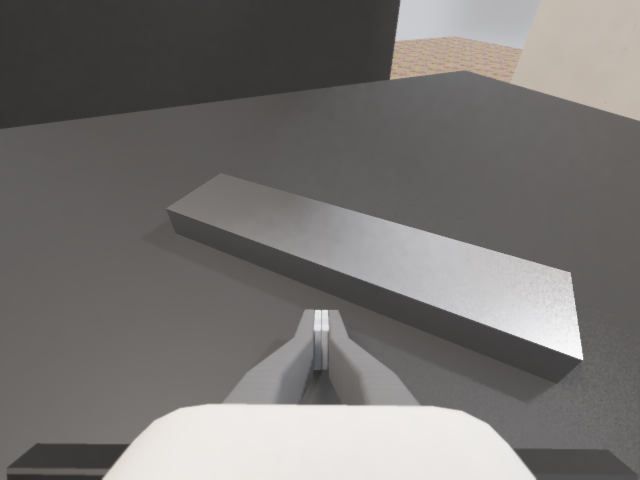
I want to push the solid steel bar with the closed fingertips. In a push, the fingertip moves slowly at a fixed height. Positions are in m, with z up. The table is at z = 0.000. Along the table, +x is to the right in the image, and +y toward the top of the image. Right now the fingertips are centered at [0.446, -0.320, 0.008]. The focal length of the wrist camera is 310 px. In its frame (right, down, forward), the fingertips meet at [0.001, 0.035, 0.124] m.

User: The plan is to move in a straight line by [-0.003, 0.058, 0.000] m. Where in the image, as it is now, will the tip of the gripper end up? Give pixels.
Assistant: [315, 234]

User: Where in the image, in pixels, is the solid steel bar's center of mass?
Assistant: [343, 249]

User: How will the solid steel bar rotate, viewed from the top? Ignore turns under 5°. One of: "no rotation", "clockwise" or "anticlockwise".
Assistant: clockwise
